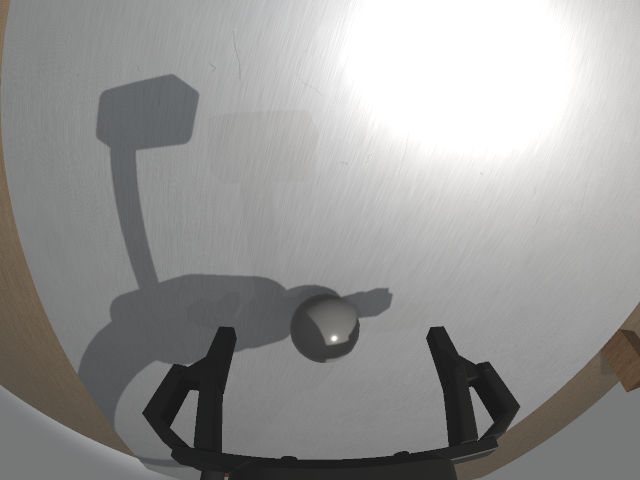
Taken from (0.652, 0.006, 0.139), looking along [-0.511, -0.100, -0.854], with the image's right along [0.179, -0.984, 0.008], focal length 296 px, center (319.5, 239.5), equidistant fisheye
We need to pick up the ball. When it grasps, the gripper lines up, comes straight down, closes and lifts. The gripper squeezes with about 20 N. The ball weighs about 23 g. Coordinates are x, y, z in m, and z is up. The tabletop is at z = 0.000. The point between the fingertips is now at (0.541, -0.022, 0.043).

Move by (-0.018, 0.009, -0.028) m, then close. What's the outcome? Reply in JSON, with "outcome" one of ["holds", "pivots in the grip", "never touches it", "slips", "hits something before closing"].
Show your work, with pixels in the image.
Open fingertips: (230, 315) and (391, 318)
Their height above the table: 0.016 m
Way in: clear.
The fingers overlap it by 0.026 m from their tips.
Width at the pads: 0.041 m
Once gripped, the pads press on it head-on.
Weight: about 23 g
Center of mass: (324, 328), 0.003 m horizontally from the middle of where it's gripped
The pads can hold that.
Answer: {"outcome": "holds"}

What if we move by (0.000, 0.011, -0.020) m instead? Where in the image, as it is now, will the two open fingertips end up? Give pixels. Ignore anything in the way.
(224, 303) and (401, 305)

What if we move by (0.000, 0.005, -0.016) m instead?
(232, 309) and (412, 311)
